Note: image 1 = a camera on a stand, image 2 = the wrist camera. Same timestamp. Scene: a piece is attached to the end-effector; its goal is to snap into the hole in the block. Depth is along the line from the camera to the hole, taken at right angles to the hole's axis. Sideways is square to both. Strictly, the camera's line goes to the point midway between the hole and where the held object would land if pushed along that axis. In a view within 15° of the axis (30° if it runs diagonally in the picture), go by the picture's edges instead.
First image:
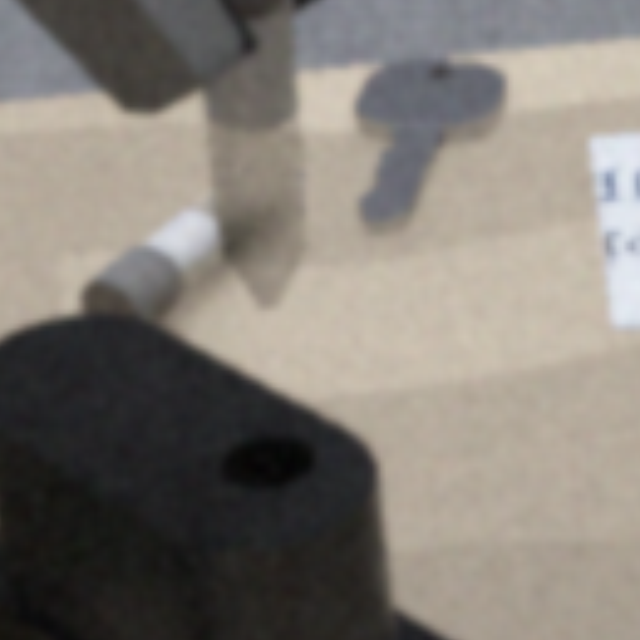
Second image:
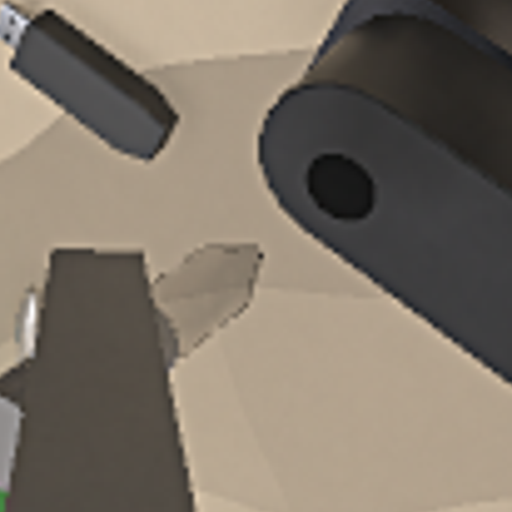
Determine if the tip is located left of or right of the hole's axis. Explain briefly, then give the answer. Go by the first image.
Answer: Tip at (269, 302), hole at (268, 461)
Gap along the axis ≈ 19.4 mm
Pushed straight in, it lands at (291, 467)
Its miss has a component of 22.1 px right
Scale that way ≈ 9.89 px/mm
Offset = 22.1 / 9.89 = 2.2 mm
Answer: right
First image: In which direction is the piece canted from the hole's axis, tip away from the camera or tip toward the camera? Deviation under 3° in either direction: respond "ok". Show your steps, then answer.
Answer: Tip at (269, 302)
30 mm back along its center line: (245, 29)
If it were straight, that would be at (228, 10)
The difference has a component of 17.5 px toward the camera
At about 4.77 px/mm, that's 17.5 / 4.77 = 3.7 mm
Its tail end leans asin(3.7 / 30) = 7° that way, so its tip points away from the camera
Answer: away
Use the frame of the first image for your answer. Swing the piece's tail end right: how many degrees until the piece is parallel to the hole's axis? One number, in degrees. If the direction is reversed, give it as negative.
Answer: -2
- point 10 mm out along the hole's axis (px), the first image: (256, 379)
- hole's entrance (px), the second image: (340, 187)
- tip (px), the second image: (254, 254)
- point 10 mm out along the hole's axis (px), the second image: (308, 225)
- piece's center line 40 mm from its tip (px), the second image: (39, 415)
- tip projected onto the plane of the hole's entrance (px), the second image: (321, 179)
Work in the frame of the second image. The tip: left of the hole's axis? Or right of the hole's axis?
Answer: left
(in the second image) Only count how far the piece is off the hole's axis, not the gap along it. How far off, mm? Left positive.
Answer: 2.5 mm
